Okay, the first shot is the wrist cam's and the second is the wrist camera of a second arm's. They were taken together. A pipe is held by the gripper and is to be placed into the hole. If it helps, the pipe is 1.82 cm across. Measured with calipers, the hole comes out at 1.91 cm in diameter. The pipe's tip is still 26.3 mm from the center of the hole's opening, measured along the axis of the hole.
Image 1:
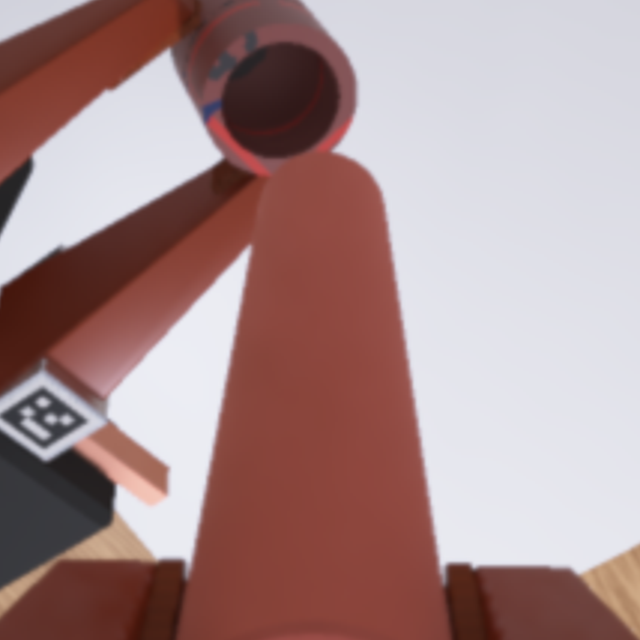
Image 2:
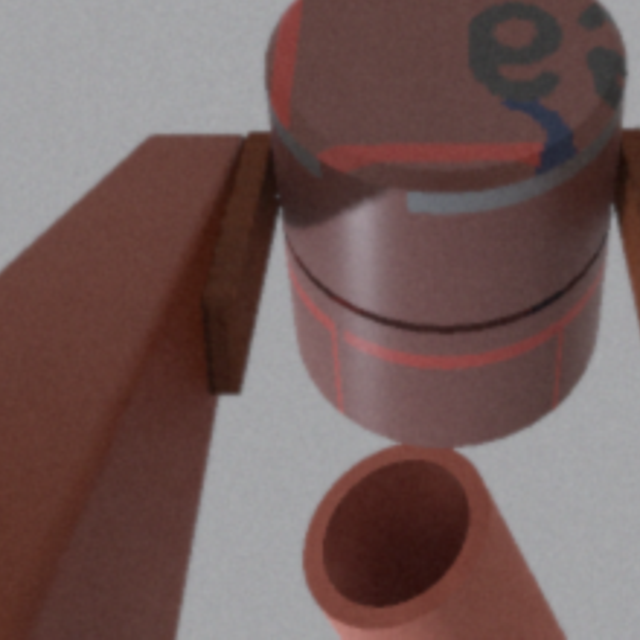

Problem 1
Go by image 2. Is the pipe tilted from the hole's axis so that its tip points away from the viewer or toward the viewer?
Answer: away
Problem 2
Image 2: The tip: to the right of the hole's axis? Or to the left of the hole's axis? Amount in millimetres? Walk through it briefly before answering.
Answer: Tip at (395, 530), hole at (447, 308)
Gap along the axis ≈ 26.3 mm
Pushed straight in, it lands at (386, 360)
Its miss has a component of 62.7 px to the left
Scale that way ≈ 12.44 px/mm
Offset = 62.7 / 12.44 = 5.0 mm
=> 5.0 mm left
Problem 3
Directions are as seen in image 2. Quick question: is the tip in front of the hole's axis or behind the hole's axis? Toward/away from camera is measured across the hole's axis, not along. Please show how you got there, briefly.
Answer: Image 2: tip at (395, 530), hole at (447, 308)
Image 1: tip at (322, 214), hole at (281, 101)
Let g be the gap along the axis, d the offset away from image 2's camera, and s the offset to the right in image 2
s ≈ -5.0 mm
In image 2 it looks 19.4 mm out along the axis: 0.59 g - 0.81 d - 0.03 s = 19.4
In image 1 it looks -4.0 mm across the axis (right is positive): 0.99 d - 0.11 s = -4.0
Solving: g = 26.3 mm, d = -4.6 mm
=> in front
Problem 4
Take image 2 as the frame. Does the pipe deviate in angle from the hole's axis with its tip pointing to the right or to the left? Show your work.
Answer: Tip at (395, 530)
10 mm back along its center line: (431, 588)
If it were straight, that would be at (398, 583)
The difference has a component of 32.6 px to the right
At about 10.48 px/mm, that's 32.6 / 10.48 = 3.1 mm
Its tail end leans asin(3.1 / 10) = 18° that way, so its tip points to the left
=> left
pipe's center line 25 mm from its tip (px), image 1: (321, 266)
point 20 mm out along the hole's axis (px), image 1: (314, 151)
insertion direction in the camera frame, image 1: [-0.28, -0.52, 0.81]
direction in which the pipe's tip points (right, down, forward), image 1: [-0.01, -0.37, 0.93]
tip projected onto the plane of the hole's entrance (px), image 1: (278, 143)
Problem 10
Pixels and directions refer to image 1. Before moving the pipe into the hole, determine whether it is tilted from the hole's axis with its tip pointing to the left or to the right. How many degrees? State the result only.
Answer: 15° right
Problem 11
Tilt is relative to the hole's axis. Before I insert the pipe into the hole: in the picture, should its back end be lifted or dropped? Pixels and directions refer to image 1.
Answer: Dropped
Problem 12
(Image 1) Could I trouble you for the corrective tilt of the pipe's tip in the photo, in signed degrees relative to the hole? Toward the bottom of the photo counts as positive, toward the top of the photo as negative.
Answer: -11°
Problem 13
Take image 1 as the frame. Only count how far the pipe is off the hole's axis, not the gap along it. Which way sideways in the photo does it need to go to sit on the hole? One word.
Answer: right
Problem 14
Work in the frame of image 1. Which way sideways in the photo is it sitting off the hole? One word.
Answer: left
